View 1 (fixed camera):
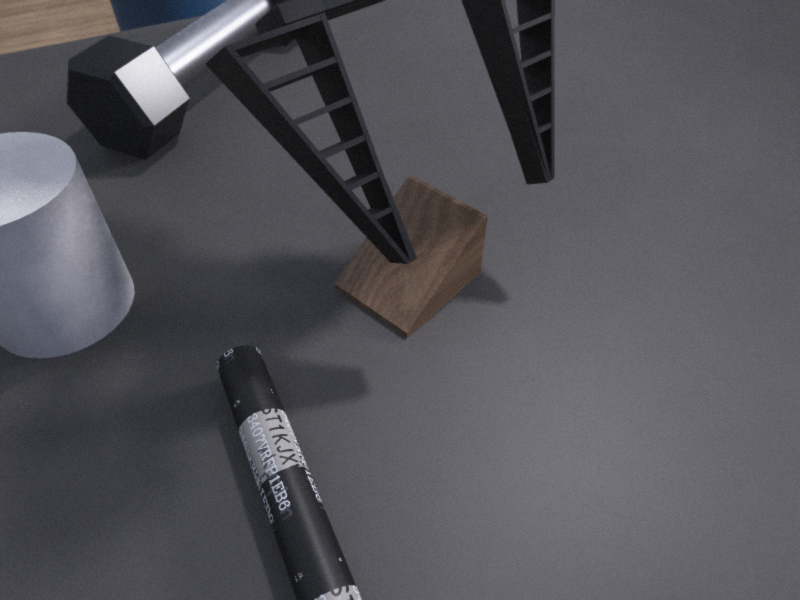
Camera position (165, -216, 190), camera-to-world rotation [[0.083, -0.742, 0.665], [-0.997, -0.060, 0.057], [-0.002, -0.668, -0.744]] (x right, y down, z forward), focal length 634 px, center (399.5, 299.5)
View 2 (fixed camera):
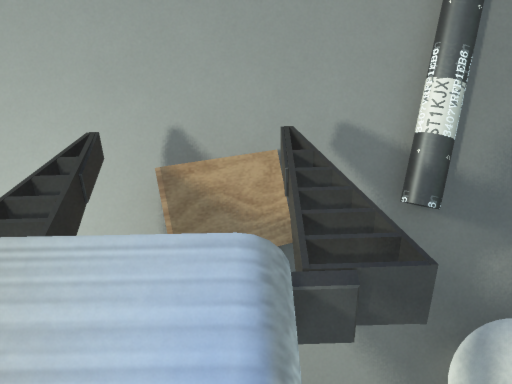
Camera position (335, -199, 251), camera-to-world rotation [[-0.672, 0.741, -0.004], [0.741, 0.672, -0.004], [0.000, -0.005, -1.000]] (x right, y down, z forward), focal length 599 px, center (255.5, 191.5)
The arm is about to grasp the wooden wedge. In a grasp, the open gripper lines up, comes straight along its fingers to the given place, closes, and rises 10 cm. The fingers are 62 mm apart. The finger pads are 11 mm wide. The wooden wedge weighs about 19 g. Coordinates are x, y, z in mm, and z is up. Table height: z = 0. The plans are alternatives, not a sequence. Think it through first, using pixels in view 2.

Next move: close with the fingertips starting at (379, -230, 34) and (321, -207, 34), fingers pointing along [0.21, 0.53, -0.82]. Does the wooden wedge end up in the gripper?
Open fingertips: (112, 229) and (265, 152)
Their height above the table: 34 mm
Way in: clear.
The fingers overlap it by 1 mm from their tips.
They meet a corner or a slope.
That's too steep for friction to hold.
Answer: No.

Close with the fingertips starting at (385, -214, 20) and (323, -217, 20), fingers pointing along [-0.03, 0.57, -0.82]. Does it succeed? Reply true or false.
Open fingertips: (140, 266) and (242, 141)
Their height above the table: 20 mm
Way in: clear.
The fingers overlap it by 17 mm from their tips.
They meet a corner or a slope.
That's too steep for friction to hold.
Answer: false
